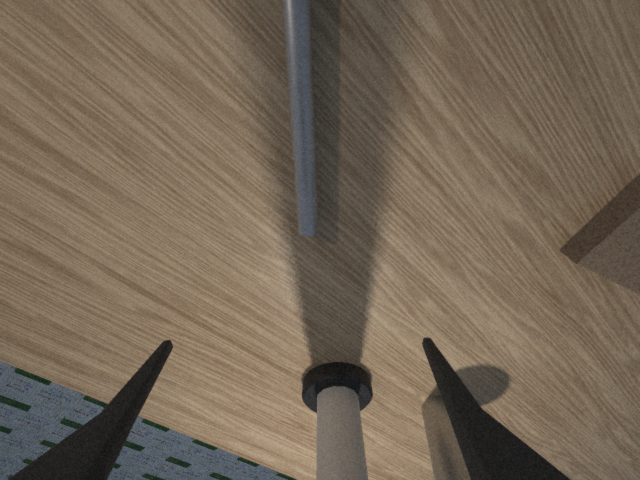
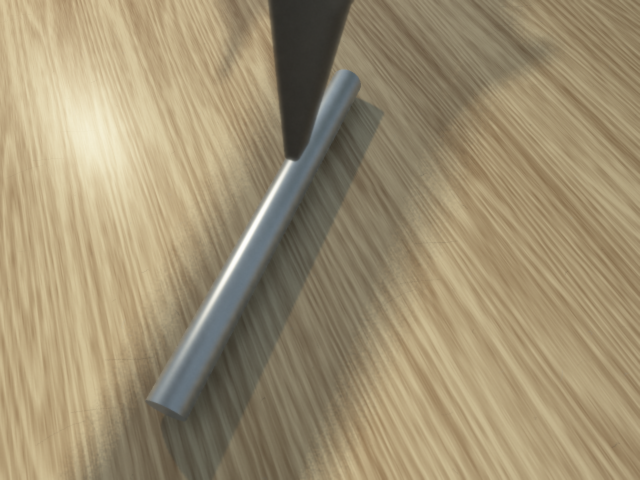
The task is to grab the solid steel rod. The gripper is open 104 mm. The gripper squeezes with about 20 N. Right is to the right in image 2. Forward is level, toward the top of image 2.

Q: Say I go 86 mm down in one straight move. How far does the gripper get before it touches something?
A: All the way
